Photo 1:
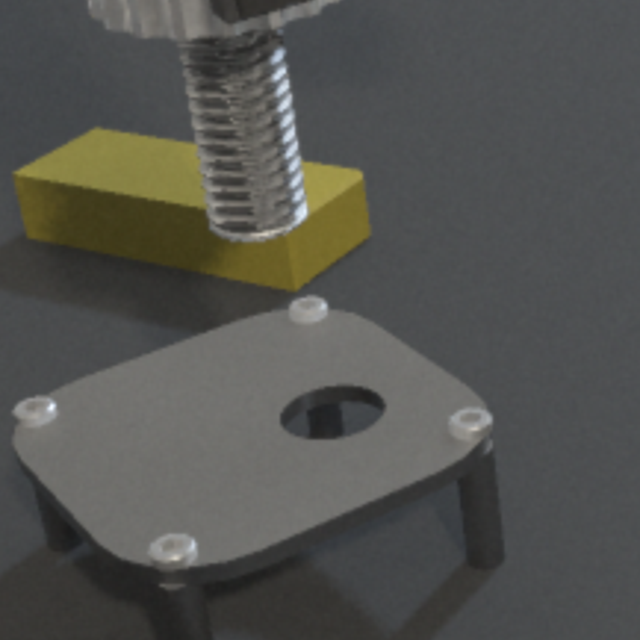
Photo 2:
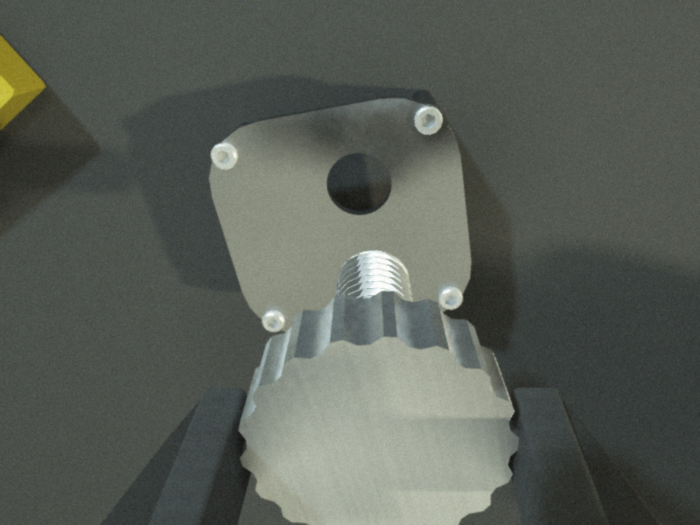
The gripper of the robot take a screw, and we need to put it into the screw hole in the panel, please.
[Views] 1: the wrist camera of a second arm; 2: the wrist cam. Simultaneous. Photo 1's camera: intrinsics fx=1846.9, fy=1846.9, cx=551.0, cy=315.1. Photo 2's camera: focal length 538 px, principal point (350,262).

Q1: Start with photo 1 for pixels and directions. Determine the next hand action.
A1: Move the screw 5 mm right and 5 mm farther from the camera. Then guide it straight in.
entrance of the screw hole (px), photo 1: (332,411)
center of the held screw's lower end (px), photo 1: (259,219)
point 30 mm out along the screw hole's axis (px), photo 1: (299,198)
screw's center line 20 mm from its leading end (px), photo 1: (233,60)
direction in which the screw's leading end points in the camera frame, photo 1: [0.06, 0.87, 0.50]
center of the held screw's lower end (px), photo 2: (373,281)
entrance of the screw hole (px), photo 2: (359,184)
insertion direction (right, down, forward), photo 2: [0.06, -0.45, 0.89]
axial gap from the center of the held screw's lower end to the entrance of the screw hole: 30 mm
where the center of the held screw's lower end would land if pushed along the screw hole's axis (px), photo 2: (376,212)
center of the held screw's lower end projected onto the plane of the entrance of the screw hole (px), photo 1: (295,438)
